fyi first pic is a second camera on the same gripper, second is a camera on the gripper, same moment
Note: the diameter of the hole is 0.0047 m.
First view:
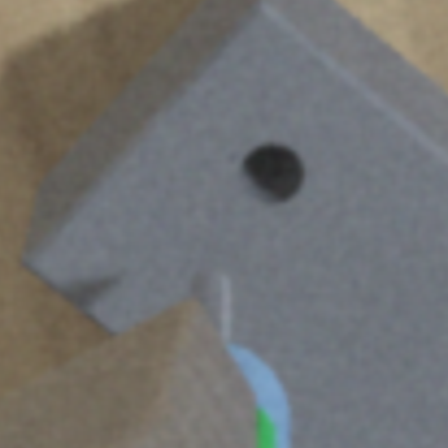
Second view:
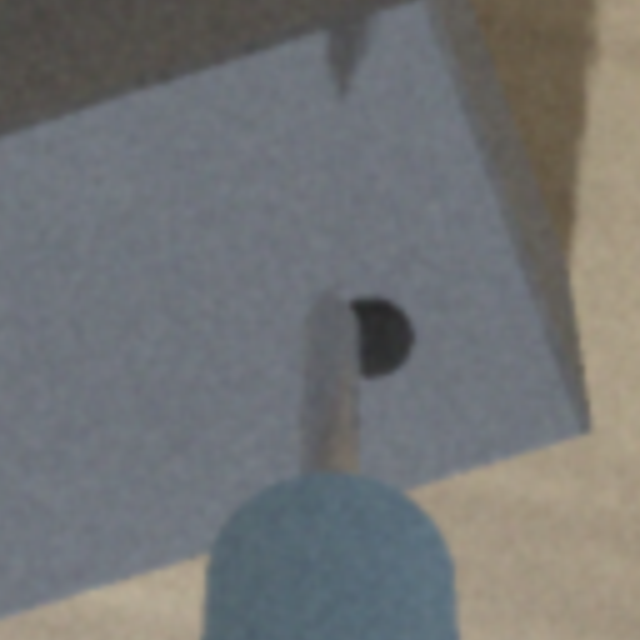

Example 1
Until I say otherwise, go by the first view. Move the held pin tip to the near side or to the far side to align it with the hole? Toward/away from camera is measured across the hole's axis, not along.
near side
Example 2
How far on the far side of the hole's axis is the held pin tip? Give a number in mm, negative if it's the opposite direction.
5
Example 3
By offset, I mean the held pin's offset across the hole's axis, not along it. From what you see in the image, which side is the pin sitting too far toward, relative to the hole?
The left
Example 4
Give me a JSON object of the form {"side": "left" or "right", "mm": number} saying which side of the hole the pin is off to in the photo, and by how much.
{"side": "left", "mm": 4}
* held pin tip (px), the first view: [211, 267]
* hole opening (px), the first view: [272, 173]
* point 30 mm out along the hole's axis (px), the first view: [273, 324]
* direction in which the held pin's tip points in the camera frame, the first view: [0.01, -0.27, 0.96]
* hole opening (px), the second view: [369, 338]
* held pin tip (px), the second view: [330, 287]
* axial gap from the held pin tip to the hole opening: 7 mm
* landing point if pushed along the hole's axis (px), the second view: [330, 229]
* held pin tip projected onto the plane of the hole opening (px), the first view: [212, 236]
